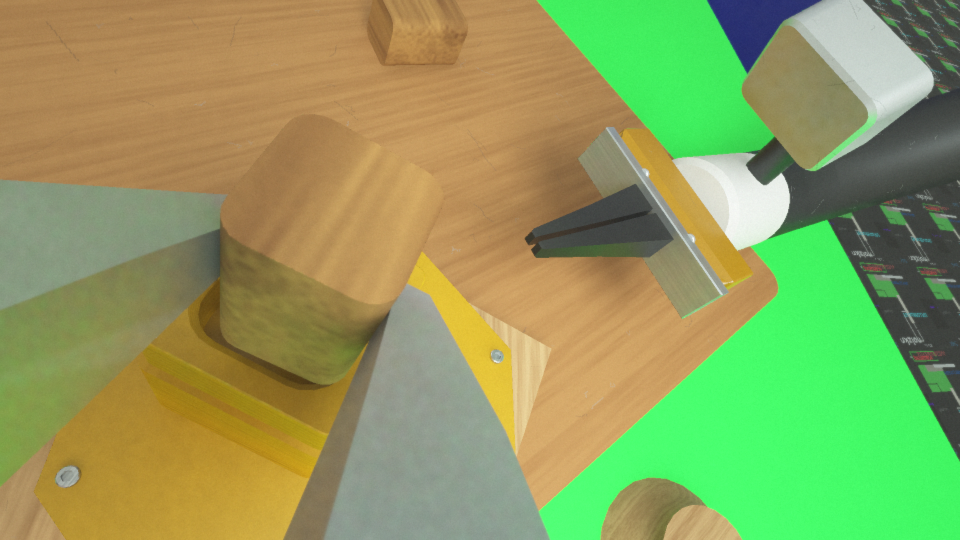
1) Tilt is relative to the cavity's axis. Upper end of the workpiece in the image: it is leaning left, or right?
right
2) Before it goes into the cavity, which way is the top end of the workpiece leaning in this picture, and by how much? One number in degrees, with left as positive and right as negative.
-3°
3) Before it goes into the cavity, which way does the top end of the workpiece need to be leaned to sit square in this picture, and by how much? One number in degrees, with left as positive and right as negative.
3°
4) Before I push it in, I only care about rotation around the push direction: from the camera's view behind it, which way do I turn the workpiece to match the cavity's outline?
Clockwise
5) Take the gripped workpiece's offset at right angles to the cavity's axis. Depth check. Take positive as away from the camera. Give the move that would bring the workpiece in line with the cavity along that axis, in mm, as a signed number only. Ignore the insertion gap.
+5.8
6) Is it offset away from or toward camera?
Toward
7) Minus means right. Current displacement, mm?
-2.9 mm
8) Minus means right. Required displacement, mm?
2.9 mm
